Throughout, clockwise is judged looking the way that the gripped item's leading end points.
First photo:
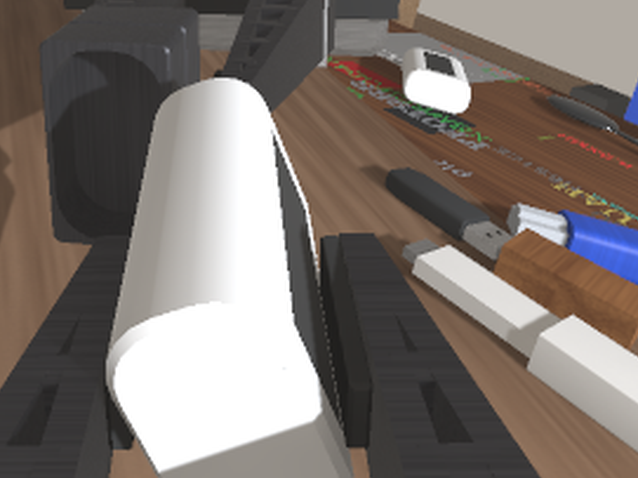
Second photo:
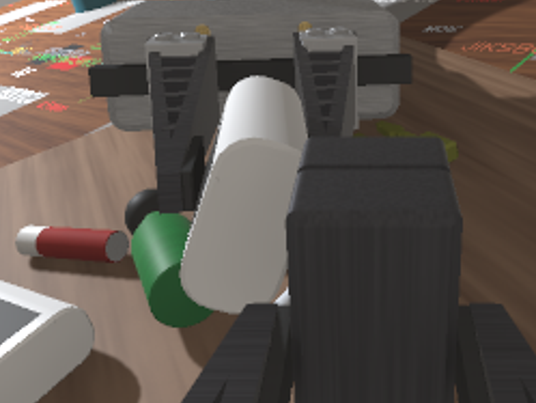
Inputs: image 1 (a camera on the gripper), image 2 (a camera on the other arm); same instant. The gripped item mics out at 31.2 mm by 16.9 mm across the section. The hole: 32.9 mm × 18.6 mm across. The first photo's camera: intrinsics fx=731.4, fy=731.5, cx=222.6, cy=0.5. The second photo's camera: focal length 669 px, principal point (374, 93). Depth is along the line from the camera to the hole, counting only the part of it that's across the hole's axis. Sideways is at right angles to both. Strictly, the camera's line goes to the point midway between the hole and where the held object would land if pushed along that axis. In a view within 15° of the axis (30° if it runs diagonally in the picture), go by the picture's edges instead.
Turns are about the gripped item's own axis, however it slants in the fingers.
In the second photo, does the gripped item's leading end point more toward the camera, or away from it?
toward
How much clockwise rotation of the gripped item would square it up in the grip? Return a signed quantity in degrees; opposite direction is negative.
+20
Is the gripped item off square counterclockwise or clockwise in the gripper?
counterclockwise
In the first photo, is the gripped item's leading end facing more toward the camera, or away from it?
away
